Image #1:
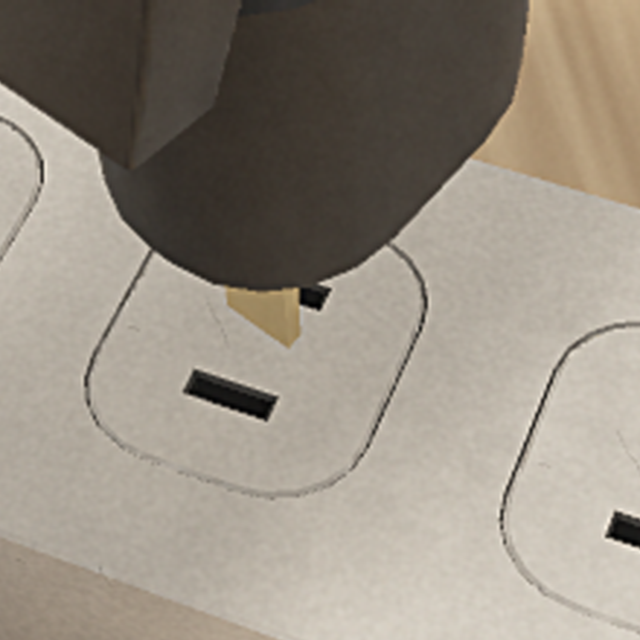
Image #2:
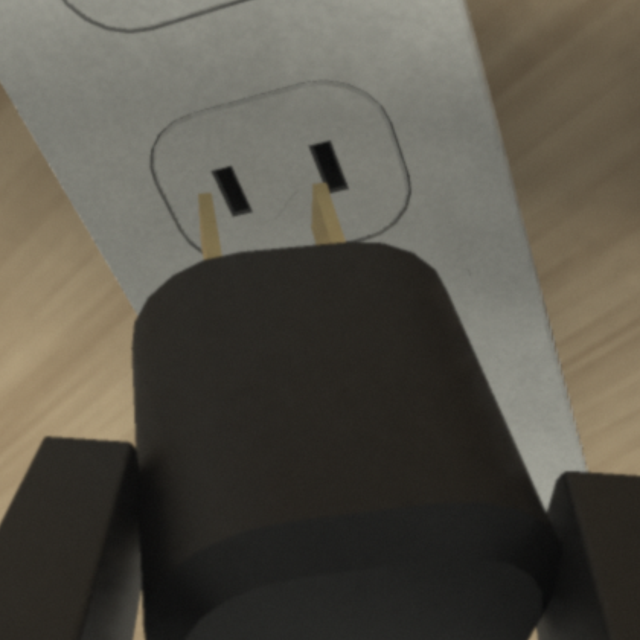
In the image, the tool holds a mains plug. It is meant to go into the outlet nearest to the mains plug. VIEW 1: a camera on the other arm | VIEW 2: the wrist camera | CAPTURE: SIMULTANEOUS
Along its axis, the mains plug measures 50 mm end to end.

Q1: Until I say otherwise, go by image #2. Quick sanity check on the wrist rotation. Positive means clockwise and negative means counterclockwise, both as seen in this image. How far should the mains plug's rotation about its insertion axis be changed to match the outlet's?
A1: -20°
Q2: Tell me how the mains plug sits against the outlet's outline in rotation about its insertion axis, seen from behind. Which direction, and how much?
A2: Clockwise, 20 degrees
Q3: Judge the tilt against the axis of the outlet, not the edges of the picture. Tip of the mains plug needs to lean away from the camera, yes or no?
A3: No
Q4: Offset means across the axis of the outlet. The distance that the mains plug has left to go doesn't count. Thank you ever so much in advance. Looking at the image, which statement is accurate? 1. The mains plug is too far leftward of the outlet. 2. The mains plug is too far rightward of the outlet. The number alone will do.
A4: 1
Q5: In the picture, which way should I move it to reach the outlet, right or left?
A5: right
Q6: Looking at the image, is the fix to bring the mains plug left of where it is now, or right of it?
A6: The fix is to bring it right.
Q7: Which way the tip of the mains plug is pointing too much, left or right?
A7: It points too much to the left.
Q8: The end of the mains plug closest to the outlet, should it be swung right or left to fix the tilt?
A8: It should be swung right.
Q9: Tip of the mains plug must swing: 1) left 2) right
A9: 2
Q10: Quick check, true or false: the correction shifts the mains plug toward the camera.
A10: False
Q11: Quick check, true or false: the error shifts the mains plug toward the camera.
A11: True
